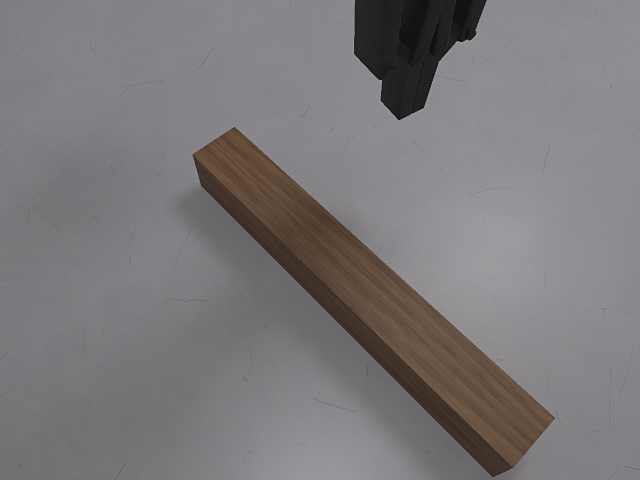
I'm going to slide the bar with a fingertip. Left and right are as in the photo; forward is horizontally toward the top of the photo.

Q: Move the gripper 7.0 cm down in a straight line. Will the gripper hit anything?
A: Yes
